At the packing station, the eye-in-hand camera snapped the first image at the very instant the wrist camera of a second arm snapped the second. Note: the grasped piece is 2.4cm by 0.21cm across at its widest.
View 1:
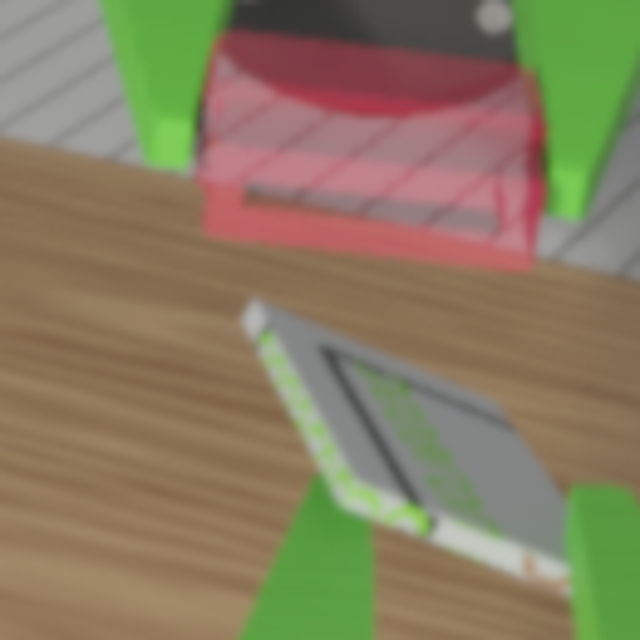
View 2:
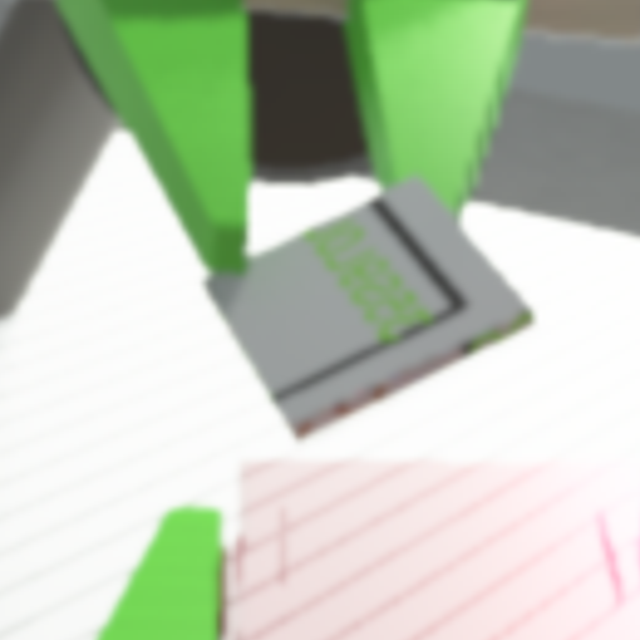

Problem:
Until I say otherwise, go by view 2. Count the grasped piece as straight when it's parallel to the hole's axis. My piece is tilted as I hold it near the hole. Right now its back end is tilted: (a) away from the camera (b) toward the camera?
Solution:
b
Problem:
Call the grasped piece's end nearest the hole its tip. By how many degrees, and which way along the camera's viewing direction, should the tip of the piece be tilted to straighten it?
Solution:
4° toward the camera
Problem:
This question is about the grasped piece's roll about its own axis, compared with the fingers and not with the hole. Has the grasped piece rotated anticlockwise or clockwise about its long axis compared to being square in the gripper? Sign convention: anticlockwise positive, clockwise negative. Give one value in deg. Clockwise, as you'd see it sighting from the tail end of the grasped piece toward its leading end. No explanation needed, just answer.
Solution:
-27
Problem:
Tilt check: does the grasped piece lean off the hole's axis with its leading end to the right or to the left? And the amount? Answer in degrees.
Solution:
right, 14°
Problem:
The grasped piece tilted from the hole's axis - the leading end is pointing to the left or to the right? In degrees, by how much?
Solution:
right, 14°
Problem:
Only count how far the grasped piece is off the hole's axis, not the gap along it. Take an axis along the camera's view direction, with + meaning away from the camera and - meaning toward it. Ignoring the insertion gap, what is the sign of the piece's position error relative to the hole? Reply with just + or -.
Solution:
+
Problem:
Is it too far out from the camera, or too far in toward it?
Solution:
Too far out from the camera, 2 mm.
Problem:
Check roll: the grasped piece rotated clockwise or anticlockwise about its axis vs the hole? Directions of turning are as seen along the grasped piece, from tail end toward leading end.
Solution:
clockwise
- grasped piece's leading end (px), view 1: (371, 360)
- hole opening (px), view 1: (373, 208)
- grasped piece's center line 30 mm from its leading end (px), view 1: (480, 536)
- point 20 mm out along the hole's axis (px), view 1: (377, 293)
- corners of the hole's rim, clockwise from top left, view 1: (244, 181), (505, 211), (501, 236), (241, 206)
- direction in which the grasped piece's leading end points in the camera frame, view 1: [-0.24, -0.47, 0.85]
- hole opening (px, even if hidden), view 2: (441, 512)
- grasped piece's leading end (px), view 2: (416, 376)
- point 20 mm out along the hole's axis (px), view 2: (421, 396)
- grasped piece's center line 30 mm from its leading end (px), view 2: (317, 242)
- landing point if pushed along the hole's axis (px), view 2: (443, 539)
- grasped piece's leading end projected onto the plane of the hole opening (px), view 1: (367, 231)
